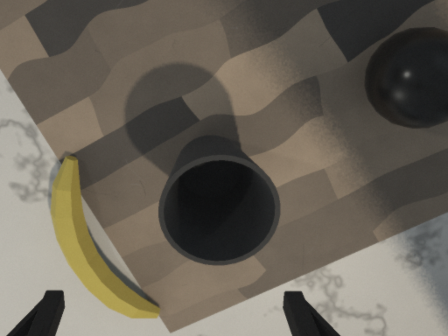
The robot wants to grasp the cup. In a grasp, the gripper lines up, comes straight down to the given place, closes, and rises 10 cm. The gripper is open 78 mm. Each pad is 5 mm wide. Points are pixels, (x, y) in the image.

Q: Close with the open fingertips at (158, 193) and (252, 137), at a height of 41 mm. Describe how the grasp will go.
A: It's held firmly, and lifts cleanly.
